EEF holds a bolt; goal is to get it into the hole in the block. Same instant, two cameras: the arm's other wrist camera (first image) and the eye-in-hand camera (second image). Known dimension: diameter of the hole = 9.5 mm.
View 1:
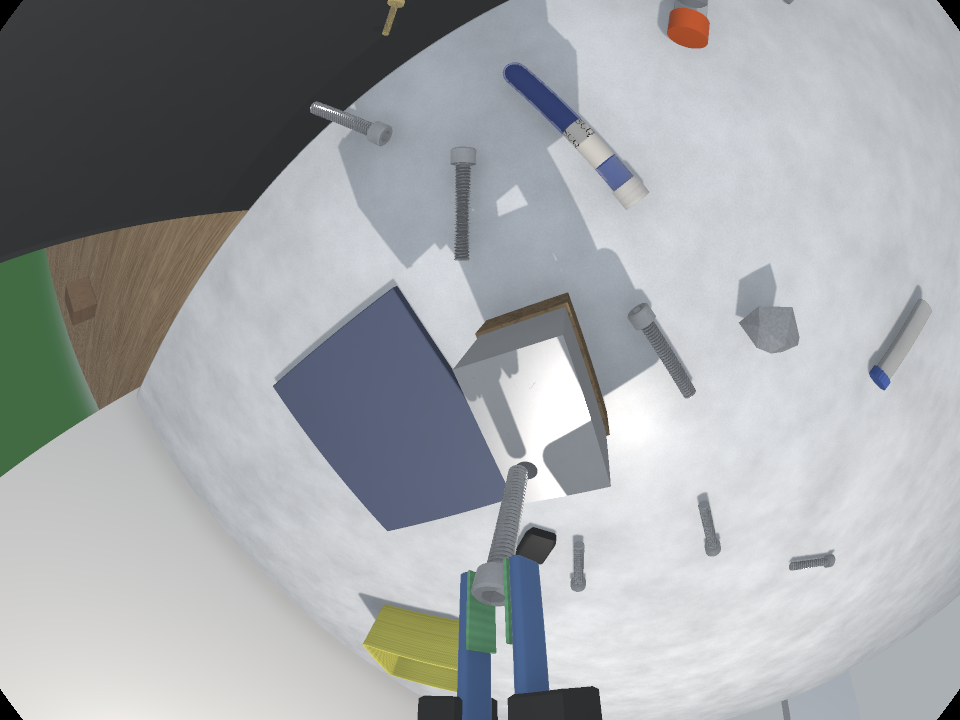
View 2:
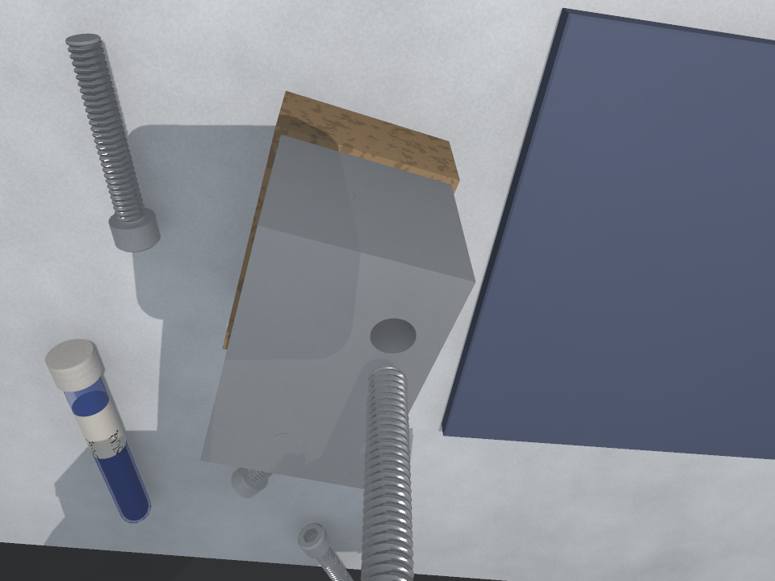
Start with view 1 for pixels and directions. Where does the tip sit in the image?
(518,472)

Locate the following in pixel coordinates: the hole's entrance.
(526,470)

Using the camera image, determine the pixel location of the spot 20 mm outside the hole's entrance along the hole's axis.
(518,504)

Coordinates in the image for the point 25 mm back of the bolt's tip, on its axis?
(509,518)

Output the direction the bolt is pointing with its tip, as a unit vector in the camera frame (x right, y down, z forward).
[0.20, -0.37, 0.91]

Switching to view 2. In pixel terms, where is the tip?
(387,379)

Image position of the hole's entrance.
(393,336)

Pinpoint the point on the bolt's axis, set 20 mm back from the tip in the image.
(387,459)

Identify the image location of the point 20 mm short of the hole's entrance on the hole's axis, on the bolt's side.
(397,410)

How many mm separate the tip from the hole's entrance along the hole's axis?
7.2 mm

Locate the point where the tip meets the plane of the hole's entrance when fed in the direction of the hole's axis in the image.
(386,354)

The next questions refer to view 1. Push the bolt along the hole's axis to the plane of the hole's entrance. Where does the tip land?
(521,460)

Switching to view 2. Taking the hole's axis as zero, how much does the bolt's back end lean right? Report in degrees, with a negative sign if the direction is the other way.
-1.9

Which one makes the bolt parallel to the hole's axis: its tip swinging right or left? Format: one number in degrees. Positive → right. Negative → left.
-1.9

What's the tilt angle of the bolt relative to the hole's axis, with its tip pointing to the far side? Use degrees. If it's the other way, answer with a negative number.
1.6

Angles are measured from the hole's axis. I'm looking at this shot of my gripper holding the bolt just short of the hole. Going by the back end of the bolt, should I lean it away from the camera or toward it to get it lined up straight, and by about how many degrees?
Away from the camera, 1.6°

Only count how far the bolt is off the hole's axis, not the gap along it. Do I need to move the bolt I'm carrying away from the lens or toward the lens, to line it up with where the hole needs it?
I need to move it toward the lens.

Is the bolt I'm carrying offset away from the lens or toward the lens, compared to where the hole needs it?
It's offset away from the lens.
